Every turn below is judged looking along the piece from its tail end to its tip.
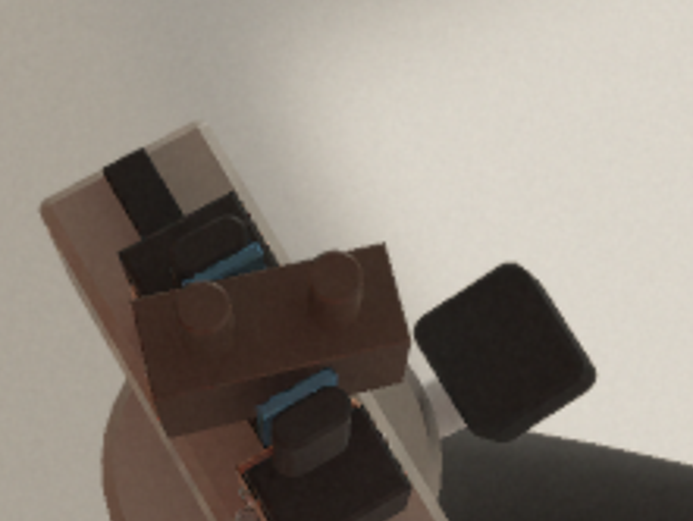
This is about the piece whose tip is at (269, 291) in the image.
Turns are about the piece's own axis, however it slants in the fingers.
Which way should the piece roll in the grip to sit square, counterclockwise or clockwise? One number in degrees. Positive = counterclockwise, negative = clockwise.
-16
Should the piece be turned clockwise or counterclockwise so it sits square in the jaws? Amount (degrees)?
Clockwise, 16 degrees
